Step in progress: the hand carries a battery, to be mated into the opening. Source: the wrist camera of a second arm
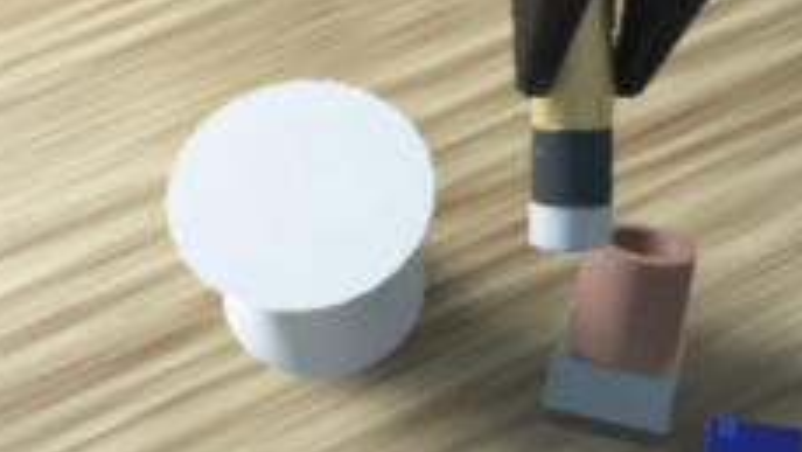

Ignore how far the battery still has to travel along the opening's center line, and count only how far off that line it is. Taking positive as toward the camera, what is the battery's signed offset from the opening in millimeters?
+36.4 mm

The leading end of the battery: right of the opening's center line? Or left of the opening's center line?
Left

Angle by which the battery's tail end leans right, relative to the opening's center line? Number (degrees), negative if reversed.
-9

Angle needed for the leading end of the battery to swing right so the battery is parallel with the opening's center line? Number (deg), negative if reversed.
-9
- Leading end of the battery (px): [571, 244]
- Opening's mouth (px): [642, 242]
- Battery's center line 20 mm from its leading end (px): [572, 131]
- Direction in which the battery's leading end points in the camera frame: [-0.02, 0.98, 0.18]
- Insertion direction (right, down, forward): [-0.18, 0.93, 0.32]
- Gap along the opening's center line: 10.3 mm
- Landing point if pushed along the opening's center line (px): [561, 297]
